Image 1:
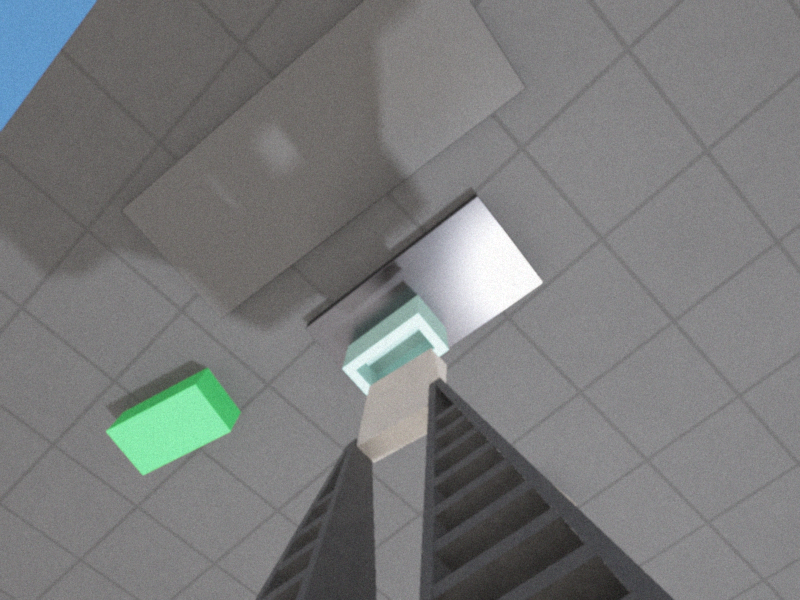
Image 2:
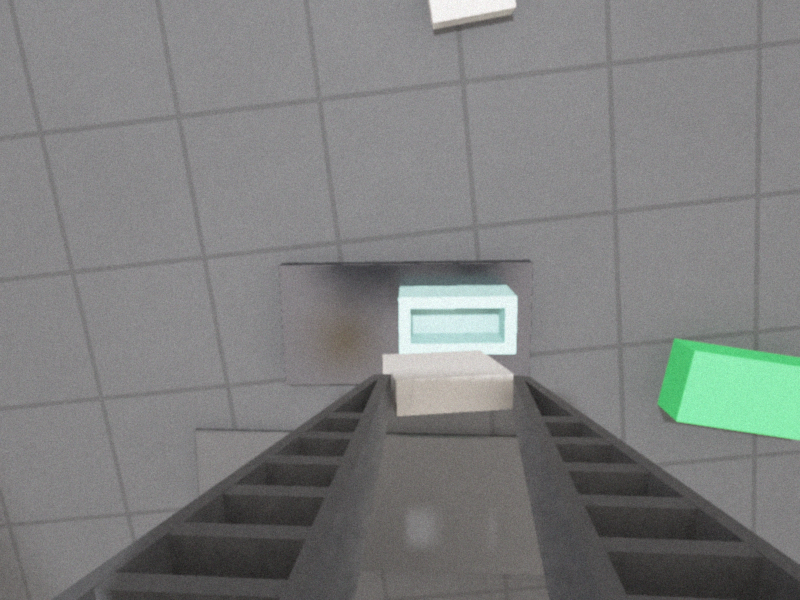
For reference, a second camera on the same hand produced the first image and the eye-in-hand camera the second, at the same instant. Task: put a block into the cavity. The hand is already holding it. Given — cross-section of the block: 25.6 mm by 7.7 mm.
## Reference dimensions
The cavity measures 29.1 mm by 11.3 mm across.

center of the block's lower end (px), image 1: (406, 375)
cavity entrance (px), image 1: (395, 359)
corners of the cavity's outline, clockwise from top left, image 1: (355, 370), (416, 325), (435, 348), (374, 391)
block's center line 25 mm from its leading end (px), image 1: (400, 429)
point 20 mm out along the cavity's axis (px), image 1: (393, 385)
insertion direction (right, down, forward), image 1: [0.03, -0.35, 0.94]
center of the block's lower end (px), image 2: (431, 366)
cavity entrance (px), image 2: (457, 326)
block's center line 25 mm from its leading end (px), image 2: (453, 392)
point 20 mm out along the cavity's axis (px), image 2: (463, 343)
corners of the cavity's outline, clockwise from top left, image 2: (410, 308), (505, 307), (504, 343), (410, 344)
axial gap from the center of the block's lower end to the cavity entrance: 28.7 mm
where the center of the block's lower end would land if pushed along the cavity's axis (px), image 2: (428, 337)
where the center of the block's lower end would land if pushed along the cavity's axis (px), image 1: (408, 338)

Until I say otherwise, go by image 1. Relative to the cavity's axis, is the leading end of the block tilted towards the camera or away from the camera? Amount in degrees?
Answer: towards, 10°

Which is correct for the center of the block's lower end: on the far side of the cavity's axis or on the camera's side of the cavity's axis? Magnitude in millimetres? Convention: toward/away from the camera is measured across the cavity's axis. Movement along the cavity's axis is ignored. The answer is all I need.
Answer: camera's side, 8.6 mm

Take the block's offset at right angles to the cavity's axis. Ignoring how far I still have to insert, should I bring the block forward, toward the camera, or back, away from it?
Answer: I should bring it back.

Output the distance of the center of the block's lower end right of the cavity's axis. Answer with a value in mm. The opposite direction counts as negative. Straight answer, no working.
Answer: 4.4

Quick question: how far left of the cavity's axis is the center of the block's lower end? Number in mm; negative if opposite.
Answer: -4.4

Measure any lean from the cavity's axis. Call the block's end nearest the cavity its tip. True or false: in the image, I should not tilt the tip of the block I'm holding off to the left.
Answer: False
